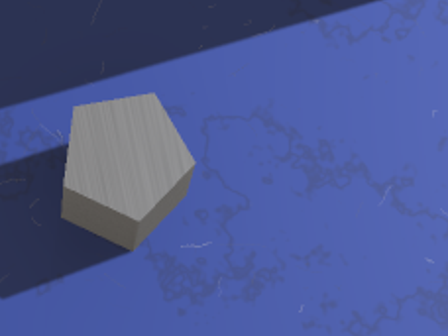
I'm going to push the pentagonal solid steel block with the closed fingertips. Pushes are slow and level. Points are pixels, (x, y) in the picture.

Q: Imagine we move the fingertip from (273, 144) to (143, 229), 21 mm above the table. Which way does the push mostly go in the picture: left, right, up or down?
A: left

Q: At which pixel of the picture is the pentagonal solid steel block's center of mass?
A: (122, 170)

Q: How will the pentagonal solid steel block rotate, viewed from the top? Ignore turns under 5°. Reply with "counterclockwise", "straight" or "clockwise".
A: clockwise
